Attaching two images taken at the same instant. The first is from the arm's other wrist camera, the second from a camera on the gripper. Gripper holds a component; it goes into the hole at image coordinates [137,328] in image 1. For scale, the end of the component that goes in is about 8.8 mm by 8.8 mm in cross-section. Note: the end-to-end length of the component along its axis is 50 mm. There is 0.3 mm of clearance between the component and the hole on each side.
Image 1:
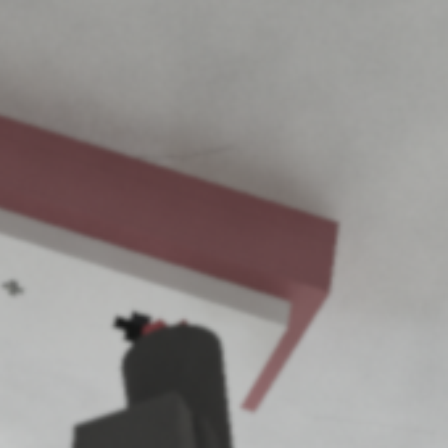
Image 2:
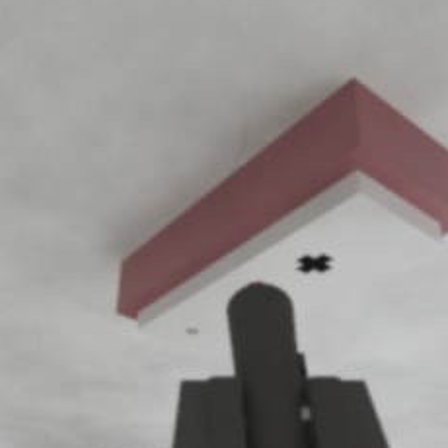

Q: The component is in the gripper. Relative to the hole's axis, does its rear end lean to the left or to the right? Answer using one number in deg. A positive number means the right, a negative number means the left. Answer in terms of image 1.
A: 16

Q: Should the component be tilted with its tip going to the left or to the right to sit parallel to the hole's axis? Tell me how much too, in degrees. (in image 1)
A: right, 16°

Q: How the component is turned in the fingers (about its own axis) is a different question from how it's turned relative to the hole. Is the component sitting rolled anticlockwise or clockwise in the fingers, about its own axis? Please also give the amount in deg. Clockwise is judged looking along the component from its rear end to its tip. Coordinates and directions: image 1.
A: anticlockwise, 14°

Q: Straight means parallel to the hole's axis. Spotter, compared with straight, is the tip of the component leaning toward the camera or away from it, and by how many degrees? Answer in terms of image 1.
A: Away from the camera, 8°

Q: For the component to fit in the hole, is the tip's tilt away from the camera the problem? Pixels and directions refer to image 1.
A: Yes

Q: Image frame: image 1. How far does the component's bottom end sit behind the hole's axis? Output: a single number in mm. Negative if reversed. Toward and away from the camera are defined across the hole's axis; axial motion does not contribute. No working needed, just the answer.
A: -23.2

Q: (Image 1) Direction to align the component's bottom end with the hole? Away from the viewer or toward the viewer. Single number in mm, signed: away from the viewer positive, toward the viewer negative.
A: 23.2

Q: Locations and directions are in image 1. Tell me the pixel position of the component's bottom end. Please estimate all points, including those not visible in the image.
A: [168, 336]

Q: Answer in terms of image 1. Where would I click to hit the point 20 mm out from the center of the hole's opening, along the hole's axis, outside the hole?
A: [112, 408]

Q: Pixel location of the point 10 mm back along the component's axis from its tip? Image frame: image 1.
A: [174, 382]

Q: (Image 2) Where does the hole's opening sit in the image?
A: [314, 264]

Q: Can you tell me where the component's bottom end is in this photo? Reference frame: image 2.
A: [258, 295]

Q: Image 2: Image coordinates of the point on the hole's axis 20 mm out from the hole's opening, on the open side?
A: [318, 335]

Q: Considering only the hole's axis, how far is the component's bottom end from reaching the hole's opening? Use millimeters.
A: 19.7 mm

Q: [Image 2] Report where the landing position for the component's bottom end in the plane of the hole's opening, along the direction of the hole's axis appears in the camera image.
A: [257, 220]

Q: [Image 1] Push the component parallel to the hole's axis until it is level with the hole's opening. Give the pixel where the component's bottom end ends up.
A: [191, 253]

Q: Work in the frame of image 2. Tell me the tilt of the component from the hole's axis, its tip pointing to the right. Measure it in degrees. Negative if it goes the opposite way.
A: -5

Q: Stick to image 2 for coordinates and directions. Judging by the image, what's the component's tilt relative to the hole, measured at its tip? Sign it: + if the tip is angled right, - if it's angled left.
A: -5°

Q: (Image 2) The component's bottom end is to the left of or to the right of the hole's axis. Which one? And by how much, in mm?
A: left, 13.1 mm

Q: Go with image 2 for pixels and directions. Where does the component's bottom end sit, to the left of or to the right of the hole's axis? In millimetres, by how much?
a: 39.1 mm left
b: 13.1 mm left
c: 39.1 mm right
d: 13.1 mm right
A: b

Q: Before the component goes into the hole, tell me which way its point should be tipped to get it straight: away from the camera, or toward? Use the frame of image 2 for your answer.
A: Toward

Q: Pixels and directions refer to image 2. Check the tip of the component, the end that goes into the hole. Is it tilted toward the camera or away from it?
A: Away from it
